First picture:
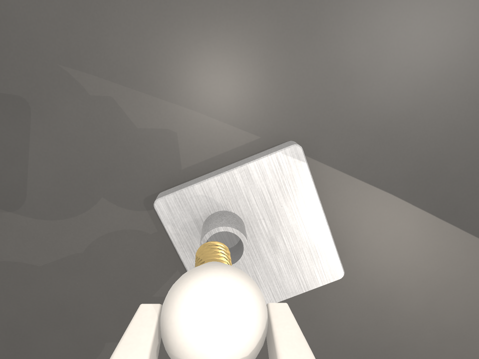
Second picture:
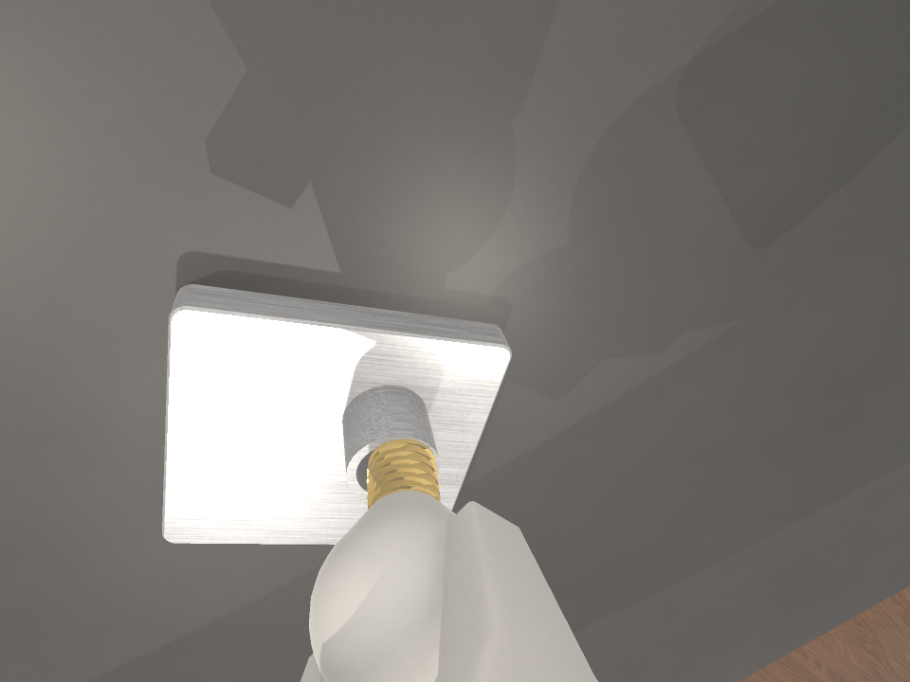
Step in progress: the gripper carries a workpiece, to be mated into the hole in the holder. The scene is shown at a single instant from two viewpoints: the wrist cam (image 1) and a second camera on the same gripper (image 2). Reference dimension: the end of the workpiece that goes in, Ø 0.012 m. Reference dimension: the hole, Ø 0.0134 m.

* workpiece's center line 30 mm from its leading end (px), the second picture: (413, 625)

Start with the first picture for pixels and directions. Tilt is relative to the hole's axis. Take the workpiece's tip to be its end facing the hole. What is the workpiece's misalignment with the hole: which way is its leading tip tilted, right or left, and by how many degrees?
Left, 2 degrees
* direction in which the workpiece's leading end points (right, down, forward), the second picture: [-0.13, -0.55, 0.82]
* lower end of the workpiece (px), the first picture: (213, 255)
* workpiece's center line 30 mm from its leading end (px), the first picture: (215, 324)
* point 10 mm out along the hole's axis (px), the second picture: (401, 515)
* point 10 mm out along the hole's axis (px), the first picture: (224, 265)

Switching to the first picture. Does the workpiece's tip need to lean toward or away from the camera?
It needs to lean away from the camera.

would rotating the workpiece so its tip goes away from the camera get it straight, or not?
yes
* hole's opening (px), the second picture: (393, 471)

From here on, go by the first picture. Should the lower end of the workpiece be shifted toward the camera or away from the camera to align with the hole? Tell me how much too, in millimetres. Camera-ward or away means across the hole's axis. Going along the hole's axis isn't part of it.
toward, 1.3 mm
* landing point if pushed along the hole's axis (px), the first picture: (213, 252)
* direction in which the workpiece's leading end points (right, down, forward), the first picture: [-0.09, -0.35, 0.93]
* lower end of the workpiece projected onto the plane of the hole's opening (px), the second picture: (400, 454)
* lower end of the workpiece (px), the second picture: (401, 462)
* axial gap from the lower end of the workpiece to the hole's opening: 1.8 mm

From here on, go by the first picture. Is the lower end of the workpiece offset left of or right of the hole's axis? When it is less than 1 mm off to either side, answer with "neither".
left
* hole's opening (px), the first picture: (224, 249)
